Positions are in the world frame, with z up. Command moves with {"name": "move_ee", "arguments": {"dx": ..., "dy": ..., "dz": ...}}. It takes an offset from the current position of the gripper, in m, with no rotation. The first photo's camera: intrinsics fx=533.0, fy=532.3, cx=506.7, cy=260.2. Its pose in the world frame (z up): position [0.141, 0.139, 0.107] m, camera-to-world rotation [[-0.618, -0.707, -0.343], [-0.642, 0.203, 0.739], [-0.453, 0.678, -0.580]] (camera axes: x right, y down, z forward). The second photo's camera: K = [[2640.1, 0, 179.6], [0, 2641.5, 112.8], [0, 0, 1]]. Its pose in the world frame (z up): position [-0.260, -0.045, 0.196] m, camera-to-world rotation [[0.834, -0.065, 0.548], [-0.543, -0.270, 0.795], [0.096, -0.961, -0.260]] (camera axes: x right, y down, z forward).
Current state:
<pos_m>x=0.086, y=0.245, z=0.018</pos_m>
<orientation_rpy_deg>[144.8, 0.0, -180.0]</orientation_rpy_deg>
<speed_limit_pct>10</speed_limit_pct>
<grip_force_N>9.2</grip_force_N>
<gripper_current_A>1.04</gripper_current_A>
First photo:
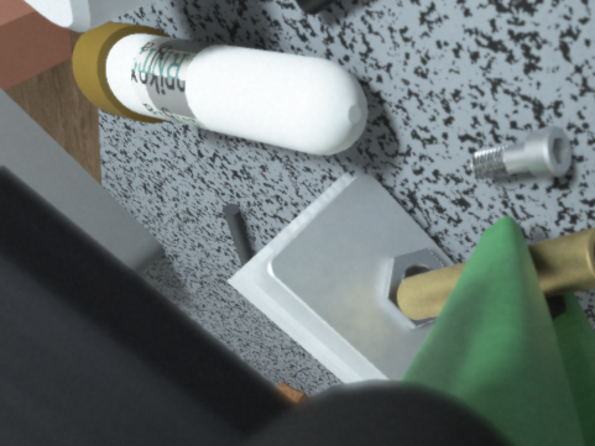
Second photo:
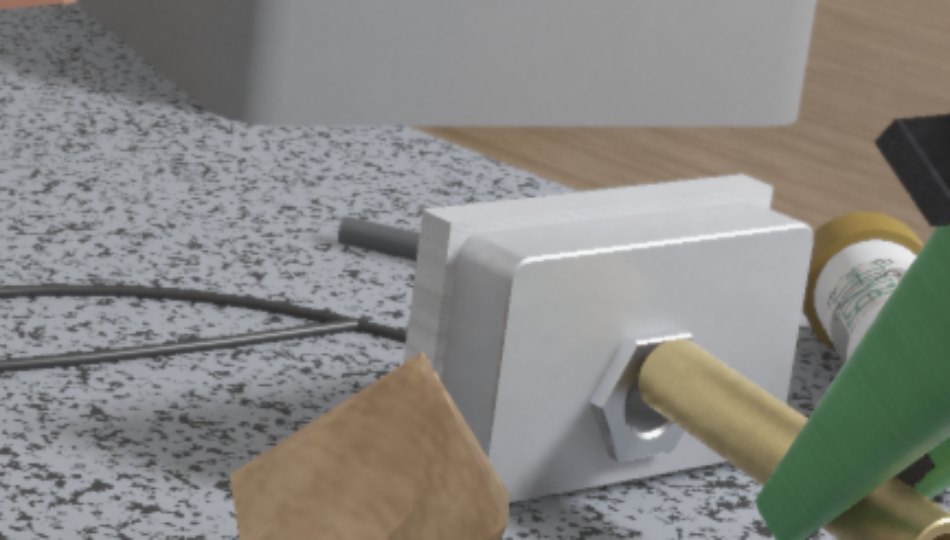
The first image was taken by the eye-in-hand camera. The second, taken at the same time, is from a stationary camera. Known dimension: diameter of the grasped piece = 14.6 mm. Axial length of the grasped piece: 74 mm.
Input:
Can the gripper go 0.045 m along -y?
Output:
{"name": "move_ee", "arguments": {"dx": 0.000, "dy": -0.045, "dz": 0.000}}
